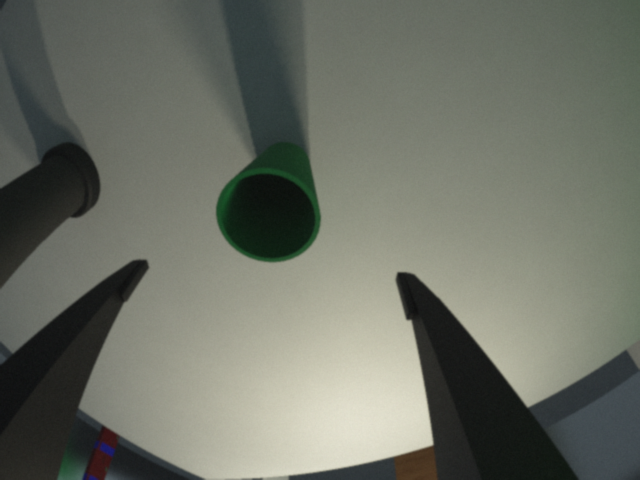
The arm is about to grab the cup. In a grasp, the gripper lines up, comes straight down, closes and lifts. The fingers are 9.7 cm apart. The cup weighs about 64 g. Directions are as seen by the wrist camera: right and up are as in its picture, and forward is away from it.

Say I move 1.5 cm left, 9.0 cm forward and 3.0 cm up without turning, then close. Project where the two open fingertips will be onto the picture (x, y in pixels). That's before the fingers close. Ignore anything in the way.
(197, 210) and (340, 214)

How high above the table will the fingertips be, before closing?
10.1 cm

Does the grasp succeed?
Yes.
